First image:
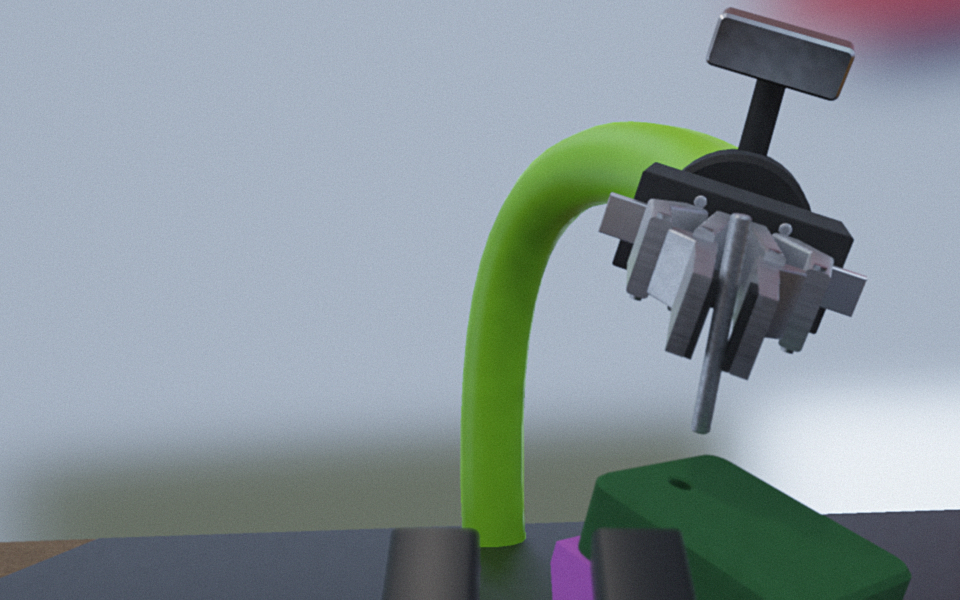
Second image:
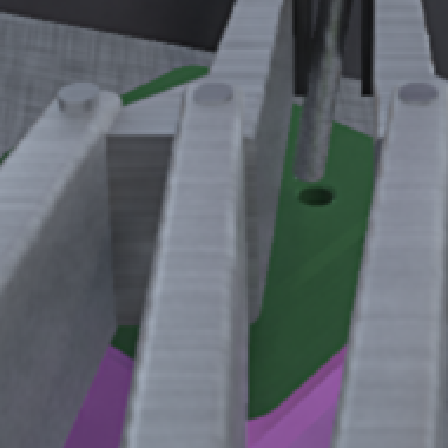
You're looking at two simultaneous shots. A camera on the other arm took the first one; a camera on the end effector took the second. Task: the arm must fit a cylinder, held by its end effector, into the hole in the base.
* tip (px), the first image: x=699, y=431
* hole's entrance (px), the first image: x=680, y=483
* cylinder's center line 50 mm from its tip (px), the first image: x=732, y=260
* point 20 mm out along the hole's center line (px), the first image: x=701, y=417
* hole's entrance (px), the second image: x=316, y=194
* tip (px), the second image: x=307, y=175
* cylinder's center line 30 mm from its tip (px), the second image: x=333, y=13
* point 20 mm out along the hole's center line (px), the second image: x=321, y=94
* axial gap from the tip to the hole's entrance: 11.6 mm
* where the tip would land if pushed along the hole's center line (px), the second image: x=304, y=235
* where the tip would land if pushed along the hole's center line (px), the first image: x=688, y=467
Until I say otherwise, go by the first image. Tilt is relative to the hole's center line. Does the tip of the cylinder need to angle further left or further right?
Further left
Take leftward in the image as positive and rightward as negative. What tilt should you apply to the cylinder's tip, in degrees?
6°
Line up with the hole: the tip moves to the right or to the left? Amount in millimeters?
left, 0.8 mm
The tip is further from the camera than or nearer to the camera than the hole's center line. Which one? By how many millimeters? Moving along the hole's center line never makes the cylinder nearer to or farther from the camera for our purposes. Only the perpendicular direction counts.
further, 12.8 mm
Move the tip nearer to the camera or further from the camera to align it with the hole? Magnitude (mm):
nearer, 12.8 mm
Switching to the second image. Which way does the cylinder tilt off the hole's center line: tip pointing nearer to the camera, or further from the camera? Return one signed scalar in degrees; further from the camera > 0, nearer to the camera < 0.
0
